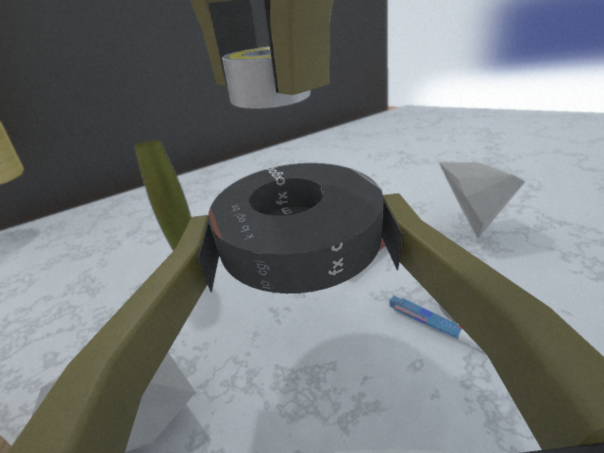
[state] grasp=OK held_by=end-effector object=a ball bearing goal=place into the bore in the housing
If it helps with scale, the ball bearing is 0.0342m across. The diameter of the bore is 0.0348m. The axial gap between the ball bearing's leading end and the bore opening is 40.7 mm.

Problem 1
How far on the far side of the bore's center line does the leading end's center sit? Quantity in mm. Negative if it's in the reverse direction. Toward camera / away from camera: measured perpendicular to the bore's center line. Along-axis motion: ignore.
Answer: 15
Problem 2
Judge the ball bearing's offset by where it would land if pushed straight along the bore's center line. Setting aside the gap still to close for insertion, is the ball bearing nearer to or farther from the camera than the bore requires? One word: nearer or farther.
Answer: farther
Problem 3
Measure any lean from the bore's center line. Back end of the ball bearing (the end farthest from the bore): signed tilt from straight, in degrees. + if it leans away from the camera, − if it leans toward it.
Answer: -2°
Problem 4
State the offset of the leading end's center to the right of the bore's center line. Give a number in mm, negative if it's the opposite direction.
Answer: -1
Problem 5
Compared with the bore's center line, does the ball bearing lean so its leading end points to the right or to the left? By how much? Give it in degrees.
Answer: left, 1°
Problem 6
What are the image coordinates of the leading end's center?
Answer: (270, 96)
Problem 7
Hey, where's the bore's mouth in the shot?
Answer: (286, 195)
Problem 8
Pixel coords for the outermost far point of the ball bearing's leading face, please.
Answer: (269, 87)
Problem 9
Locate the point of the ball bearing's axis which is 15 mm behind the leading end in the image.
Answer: (265, 57)
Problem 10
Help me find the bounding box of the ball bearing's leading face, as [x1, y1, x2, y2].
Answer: [230, 86, 309, 108]
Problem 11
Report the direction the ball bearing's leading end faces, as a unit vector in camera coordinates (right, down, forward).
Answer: [0.07, 0.80, 0.59]
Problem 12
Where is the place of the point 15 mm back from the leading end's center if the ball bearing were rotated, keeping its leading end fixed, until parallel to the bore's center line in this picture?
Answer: (264, 57)
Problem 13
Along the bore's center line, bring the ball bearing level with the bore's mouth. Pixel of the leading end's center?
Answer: (282, 181)
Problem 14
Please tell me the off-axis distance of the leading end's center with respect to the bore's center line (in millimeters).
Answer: 15 mm
